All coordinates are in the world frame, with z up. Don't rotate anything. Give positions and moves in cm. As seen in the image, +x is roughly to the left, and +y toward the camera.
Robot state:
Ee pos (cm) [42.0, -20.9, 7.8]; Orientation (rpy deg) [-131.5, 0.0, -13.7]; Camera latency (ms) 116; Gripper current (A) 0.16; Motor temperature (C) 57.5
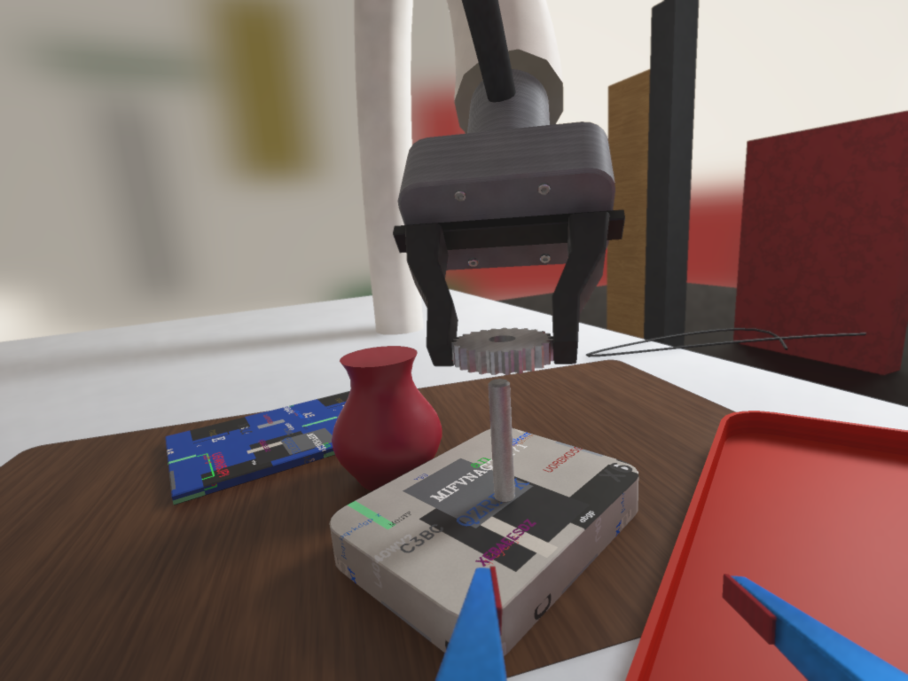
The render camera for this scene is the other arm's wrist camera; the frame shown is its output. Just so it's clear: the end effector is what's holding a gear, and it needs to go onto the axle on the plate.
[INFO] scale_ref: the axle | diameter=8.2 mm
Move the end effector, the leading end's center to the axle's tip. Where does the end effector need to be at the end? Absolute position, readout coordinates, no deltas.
[42.2, -20.9, 7.0]

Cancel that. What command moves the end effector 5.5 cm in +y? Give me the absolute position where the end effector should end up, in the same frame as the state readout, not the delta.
[42.0, -15.4, 7.8]
